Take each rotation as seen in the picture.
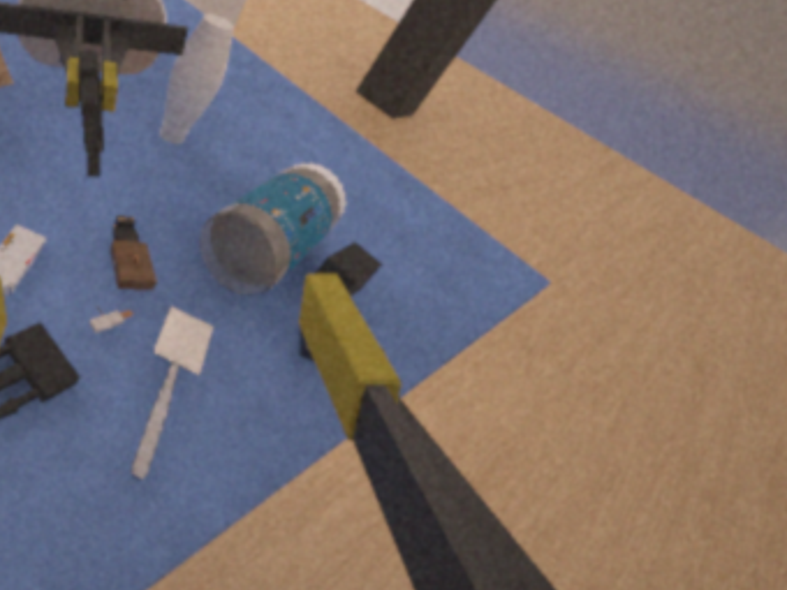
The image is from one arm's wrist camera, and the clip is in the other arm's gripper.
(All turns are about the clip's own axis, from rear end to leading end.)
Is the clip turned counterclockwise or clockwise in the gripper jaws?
Counterclockwise
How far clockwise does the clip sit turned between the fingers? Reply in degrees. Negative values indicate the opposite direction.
-10
